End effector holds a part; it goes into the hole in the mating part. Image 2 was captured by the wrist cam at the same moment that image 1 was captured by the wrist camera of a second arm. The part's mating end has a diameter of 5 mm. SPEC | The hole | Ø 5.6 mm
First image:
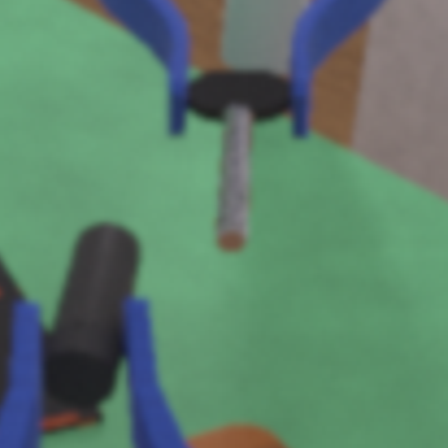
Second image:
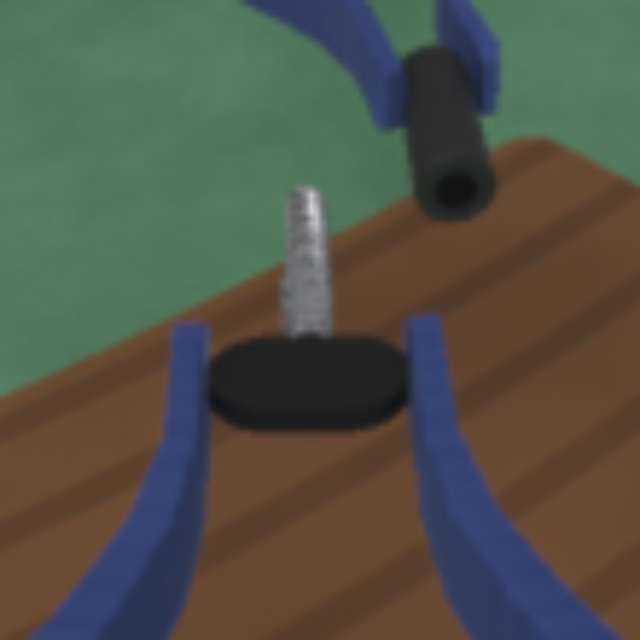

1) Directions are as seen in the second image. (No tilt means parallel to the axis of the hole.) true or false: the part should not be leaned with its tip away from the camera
true
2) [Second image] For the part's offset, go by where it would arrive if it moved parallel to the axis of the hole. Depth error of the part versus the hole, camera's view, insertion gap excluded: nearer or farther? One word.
nearer
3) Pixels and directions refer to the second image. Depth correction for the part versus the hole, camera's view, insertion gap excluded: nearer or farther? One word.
farther
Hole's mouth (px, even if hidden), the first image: (108, 248)
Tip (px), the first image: (231, 241)
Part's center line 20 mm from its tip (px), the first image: (235, 161)
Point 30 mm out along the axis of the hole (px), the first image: (130, 149)
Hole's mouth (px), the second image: (455, 190)
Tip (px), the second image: (305, 202)
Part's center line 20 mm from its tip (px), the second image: (307, 285)
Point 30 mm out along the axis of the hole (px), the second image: (487, 344)
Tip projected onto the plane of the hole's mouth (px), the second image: (305, 193)
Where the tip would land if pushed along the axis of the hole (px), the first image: (230, 249)
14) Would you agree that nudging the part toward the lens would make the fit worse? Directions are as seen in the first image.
Yes
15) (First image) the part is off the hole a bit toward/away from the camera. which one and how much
toward, 2.5 mm
